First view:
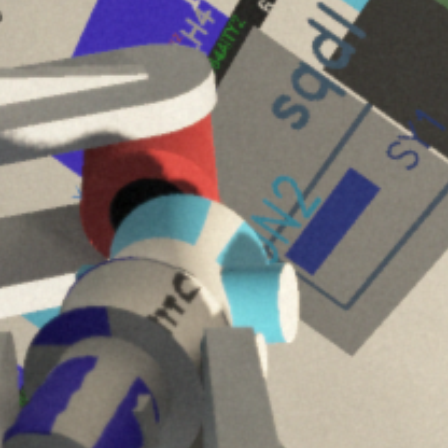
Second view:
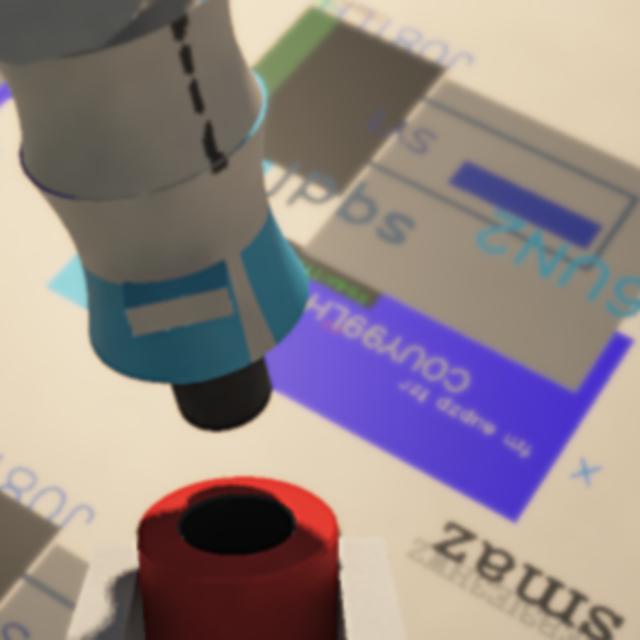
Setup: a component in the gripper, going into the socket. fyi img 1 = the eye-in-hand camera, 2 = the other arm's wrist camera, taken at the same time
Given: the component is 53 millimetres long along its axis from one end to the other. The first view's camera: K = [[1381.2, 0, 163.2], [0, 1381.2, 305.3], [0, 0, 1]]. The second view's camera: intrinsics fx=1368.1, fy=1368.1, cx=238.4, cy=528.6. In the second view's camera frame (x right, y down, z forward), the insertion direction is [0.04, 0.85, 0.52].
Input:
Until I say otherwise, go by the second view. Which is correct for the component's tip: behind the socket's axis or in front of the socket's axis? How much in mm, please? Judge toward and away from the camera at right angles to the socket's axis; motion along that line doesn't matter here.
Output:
Behind, 7 mm
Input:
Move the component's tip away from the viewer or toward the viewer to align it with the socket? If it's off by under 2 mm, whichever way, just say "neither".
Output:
Toward
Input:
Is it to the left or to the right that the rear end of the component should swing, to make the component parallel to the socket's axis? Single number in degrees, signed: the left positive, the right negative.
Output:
-11
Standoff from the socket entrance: 8 mm
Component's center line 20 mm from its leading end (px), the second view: x=166, y=205
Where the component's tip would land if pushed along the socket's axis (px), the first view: x=209, y=201
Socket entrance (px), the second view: x=236, y=523
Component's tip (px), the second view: x=226, y=399
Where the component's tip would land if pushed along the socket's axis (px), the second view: x=230, y=480
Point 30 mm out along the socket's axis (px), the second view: x=220, y=168
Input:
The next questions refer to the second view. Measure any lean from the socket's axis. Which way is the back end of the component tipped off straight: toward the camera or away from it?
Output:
The back end is tipped toward the camera.
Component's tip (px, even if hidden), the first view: x=212, y=236
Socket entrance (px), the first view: x=149, y=213
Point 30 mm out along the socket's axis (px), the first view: x=152, y=363
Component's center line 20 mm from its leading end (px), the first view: x=164, y=310
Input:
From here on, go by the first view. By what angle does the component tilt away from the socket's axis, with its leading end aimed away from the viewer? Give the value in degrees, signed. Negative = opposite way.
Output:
9
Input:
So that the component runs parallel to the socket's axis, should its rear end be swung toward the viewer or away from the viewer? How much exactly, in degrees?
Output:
Away, 9°
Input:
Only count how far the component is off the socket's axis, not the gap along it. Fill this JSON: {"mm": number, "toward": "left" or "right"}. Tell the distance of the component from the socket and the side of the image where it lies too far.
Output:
{"mm": 7, "toward": "right"}
